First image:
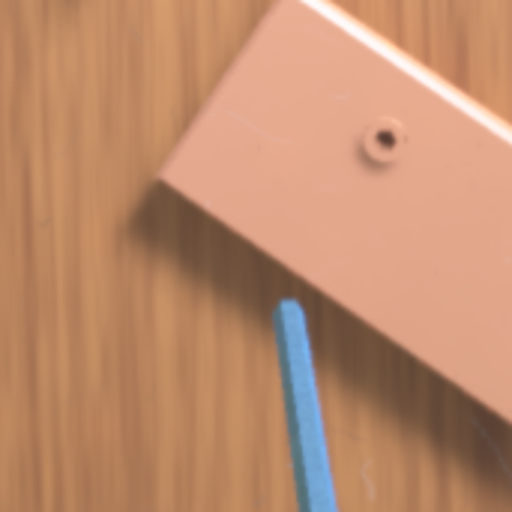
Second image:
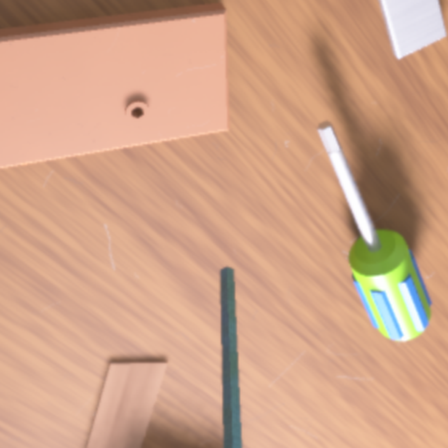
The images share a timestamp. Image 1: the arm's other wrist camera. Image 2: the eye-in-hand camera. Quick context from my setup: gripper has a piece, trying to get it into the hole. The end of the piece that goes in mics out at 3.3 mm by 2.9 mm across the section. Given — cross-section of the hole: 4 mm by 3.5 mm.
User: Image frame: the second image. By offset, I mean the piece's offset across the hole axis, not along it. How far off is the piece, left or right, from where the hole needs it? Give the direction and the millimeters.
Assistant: 7 mm right
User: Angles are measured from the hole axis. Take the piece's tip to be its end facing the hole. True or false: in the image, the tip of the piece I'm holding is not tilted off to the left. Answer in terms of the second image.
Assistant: True
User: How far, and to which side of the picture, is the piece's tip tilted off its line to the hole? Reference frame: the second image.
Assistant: 13° to the right
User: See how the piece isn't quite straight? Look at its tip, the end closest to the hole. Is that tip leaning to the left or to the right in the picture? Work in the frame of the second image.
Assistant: Right
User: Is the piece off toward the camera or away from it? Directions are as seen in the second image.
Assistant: toward
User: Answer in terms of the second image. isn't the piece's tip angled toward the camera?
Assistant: no
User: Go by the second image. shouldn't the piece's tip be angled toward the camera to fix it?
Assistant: yes
